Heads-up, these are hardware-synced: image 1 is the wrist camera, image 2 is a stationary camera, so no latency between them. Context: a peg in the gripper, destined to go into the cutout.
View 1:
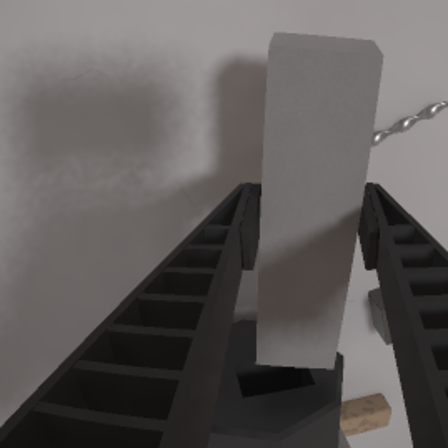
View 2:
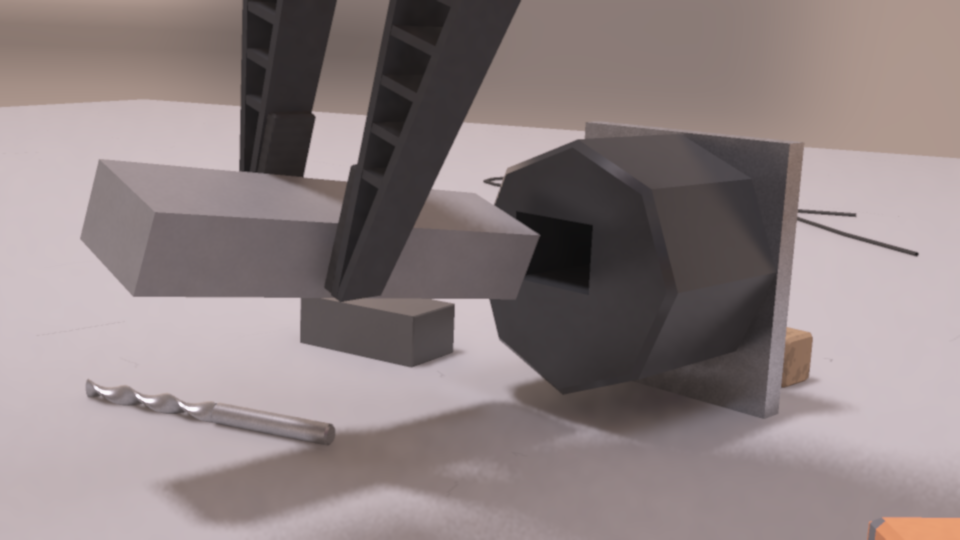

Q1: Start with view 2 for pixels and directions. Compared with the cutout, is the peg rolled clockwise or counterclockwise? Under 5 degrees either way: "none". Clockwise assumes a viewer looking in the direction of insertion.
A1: Clockwise

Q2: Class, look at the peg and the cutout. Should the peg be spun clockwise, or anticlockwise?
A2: anticlockwise

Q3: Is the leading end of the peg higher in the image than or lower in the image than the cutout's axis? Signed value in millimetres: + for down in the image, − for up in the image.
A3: -3.3

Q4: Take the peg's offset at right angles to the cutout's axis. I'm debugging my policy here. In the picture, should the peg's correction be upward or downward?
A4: Downward

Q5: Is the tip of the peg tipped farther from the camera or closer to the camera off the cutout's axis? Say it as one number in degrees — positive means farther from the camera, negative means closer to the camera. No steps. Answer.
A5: -1

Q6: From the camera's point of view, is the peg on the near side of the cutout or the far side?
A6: The far side.

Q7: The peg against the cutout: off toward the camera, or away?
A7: away

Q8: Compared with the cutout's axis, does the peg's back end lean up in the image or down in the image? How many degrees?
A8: 8 degrees up

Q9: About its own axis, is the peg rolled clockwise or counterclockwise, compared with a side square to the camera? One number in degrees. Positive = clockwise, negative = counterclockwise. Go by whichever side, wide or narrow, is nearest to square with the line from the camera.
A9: +23
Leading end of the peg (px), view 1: [295, 348]
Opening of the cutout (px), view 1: [273, 374]
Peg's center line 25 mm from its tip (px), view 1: [301, 284]
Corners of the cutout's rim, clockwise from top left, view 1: [233, 364], [301, 352], [315, 384], [242, 398]
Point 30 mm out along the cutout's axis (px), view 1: [269, 297]
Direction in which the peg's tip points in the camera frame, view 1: [-0.08, 0.90, 0.43]
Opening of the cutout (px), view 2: [551, 252]
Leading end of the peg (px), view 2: [495, 245]
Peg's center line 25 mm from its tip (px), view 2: [406, 240]
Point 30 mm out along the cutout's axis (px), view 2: [453, 267]
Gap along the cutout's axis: 11.0 mm
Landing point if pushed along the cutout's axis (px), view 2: [529, 240]
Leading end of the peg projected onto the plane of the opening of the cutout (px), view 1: [296, 374]
